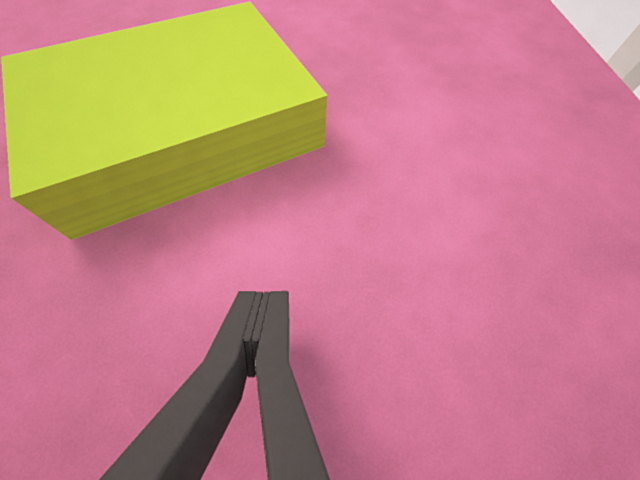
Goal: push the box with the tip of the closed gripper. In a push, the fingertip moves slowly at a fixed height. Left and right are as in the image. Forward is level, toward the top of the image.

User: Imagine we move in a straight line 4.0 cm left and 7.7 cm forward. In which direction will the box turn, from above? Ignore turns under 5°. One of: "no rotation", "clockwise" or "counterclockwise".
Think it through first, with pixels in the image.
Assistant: The push goes from (264, 308) to (190, 139).
In the image, it goes mostly up.
The center of mass is at (172, 104). Projected to the push's height, it's at (175, 108).
The push's line passes through the center of mass.
Pushing up, through the center of mass, slides it with almost no turn.
Answer: no rotation
